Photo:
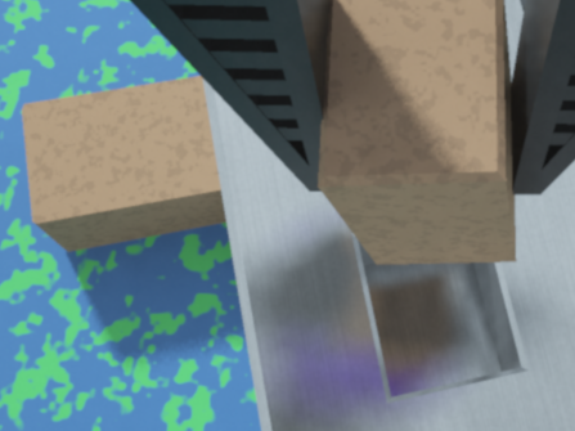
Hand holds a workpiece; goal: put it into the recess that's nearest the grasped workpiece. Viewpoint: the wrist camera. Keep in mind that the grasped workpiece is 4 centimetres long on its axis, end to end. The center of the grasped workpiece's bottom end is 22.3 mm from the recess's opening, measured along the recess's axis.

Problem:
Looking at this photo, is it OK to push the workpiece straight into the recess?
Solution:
No. Tilt the workpiece's rear end 11 degrees to the right and 4 degrees away from the viewer, pivoting on its lower end. Twist it 14 degrees anticlockwise, as seen from its rear end. Move the workpiece 5 mm to the right and 14 mm toward the viewer. Then guide it straight in.
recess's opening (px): [438, 301]
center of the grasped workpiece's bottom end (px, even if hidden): [446, 182]
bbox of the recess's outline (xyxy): [357, 212, 522, 396]
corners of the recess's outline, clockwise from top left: [357, 237], [482, 212], [522, 366], [391, 396]
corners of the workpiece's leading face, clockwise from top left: [387, 111], [507, 107], [510, 257], [383, 260]
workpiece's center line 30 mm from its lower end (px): [422, 106]
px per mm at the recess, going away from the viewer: 5.5
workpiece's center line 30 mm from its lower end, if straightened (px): [469, 103]
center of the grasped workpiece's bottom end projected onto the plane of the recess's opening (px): [435, 223]
